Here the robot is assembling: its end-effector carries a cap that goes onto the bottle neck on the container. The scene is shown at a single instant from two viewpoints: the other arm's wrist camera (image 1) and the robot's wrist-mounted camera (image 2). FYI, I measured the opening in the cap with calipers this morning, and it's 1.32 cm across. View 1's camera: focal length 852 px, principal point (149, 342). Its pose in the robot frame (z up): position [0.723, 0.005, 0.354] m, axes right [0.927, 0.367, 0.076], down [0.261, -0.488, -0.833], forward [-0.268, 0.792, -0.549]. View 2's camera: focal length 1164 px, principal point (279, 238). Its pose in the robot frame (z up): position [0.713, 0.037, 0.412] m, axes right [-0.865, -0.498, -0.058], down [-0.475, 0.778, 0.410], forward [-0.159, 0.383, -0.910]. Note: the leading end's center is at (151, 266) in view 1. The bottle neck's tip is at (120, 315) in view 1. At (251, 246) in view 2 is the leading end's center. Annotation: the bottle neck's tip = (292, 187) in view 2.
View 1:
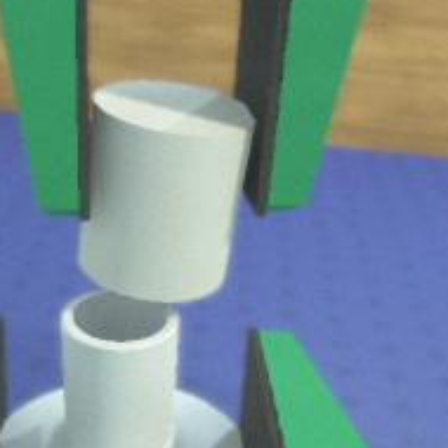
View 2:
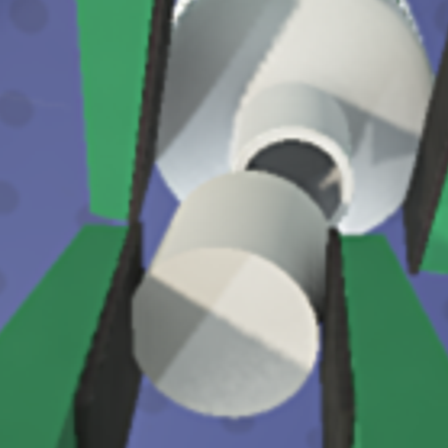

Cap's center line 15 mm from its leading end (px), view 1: (171, 133)
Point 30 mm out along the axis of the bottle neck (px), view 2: (291, 340)
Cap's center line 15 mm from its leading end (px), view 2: (227, 319)
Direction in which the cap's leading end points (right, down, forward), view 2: [0.11, -0.40, 0.91]
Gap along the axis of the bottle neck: 0.0030 m
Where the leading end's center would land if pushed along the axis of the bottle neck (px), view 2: (252, 233)
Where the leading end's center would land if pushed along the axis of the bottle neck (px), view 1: (150, 290)
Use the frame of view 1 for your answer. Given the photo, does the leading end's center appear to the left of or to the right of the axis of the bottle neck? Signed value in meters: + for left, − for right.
-0.0032
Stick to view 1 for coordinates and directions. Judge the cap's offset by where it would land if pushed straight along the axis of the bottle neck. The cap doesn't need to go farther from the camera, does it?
No, it doesn't.
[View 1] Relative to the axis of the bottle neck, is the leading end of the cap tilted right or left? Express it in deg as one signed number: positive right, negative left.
-6
